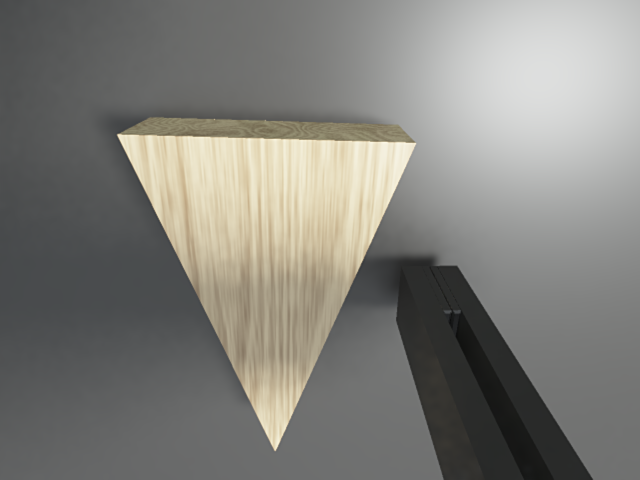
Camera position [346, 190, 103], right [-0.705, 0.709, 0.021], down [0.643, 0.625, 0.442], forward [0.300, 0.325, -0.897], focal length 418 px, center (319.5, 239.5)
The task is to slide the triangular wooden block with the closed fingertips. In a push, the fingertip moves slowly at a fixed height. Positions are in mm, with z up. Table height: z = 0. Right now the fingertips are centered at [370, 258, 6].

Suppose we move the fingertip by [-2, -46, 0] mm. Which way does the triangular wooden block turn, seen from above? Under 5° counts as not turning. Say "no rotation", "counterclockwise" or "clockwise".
counterclockwise
